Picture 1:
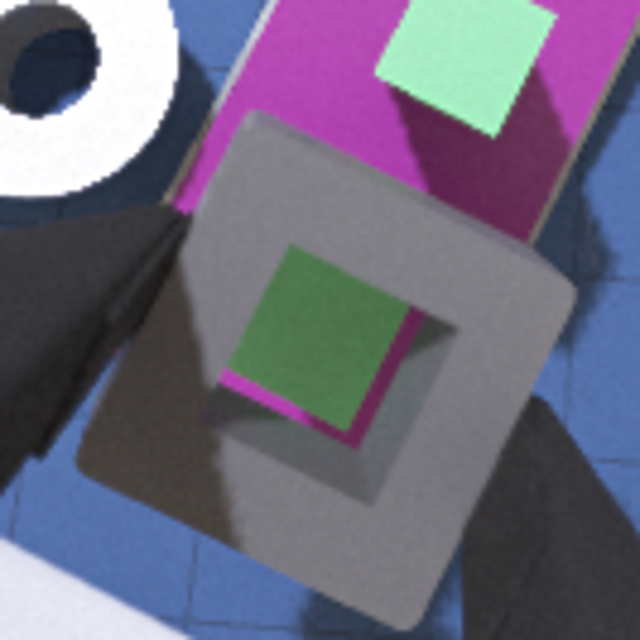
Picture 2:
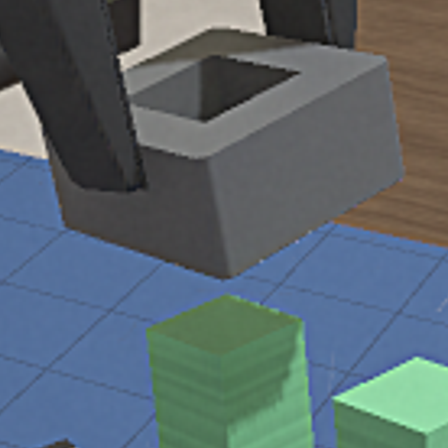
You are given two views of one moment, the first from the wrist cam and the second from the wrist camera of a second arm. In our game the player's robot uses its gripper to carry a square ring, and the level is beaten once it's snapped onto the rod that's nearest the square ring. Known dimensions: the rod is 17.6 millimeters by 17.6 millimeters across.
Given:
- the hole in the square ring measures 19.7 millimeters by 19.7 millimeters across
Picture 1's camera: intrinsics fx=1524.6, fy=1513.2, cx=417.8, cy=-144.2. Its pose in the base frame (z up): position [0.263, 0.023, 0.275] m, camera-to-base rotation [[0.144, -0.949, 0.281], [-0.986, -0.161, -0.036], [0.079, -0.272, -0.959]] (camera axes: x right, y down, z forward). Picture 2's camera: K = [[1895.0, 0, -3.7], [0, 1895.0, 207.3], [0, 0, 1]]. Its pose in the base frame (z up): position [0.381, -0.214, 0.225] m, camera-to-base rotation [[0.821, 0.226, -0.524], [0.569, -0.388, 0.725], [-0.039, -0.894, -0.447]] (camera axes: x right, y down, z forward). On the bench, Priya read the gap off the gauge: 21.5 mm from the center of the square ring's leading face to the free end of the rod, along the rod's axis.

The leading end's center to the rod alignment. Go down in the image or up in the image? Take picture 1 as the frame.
Down
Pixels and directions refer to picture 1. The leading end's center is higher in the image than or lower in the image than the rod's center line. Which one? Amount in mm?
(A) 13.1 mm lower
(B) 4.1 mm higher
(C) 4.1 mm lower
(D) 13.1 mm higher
B
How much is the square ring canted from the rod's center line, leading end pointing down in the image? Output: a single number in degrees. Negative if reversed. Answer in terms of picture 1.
-2.7
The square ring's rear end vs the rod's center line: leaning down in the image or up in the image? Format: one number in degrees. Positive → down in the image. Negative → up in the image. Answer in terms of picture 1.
2.7
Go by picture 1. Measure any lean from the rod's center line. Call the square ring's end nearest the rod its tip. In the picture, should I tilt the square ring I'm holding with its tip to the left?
No
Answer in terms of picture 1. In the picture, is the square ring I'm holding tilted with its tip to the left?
Yes
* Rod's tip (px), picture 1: (316, 335)
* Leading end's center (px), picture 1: (321, 332)
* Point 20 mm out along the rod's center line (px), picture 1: (306, 366)
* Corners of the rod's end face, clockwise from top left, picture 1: (287, 240), (410, 304), (346, 432), (222, 366)
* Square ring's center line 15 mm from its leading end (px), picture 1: (328, 365)
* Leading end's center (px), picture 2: (231, 202)
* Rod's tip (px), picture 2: (223, 323)
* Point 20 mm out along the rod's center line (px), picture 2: (211, 206)
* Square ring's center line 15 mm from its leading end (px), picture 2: (213, 113)
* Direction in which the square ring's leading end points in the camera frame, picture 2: [0.22, 0.89, 0.39]
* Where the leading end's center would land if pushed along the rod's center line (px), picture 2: (243, 329)
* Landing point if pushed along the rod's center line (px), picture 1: (330, 302)
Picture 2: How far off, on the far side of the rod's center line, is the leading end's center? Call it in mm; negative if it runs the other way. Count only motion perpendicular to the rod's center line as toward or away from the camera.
-3.1
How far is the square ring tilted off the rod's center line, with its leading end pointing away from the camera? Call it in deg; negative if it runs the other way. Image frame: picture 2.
4.7
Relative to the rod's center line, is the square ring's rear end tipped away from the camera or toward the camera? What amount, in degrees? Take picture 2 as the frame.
Toward, 4.7°
